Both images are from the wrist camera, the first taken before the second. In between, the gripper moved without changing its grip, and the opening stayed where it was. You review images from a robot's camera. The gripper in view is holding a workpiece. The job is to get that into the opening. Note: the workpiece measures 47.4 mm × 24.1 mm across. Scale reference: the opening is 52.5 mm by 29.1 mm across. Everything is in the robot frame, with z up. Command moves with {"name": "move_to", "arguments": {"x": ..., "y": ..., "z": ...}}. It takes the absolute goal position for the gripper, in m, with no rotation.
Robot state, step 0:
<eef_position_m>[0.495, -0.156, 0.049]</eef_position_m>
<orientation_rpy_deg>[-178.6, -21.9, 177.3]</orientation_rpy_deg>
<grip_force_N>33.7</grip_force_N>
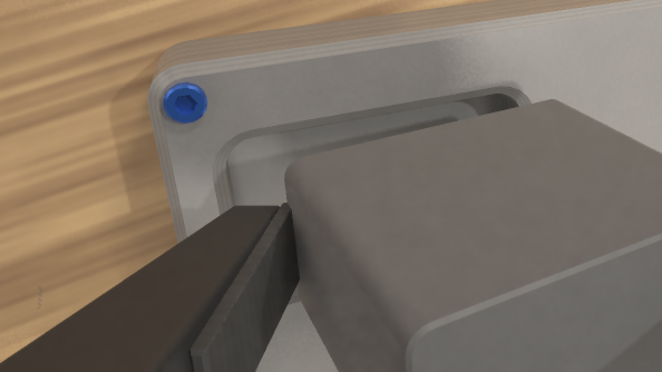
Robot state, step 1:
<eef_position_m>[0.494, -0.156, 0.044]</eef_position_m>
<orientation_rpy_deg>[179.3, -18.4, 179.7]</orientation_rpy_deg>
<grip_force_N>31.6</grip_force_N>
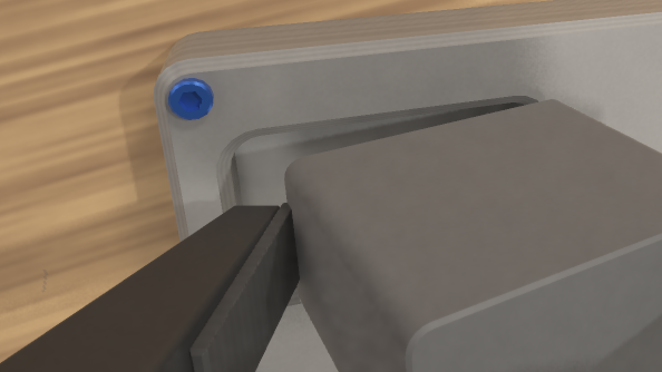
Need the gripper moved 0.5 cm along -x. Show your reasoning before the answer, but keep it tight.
Now at [0.494, -0.156, 0.044]
Move by [-0.005, 0.000, 0.000]
x: 0.494 - 0.005 = 0.489
y: -0.156 + 0.000 = -0.156
z: 0.044 + 0.000 = 0.044
So: {"name": "move_to", "arguments": {"x": 0.489, "y": -0.156, "z": 0.044}}

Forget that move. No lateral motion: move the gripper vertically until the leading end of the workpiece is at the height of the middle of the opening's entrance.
{"name": "move_to", "arguments": {"x": 0.494, "y": -0.156, "z": 0.034}}
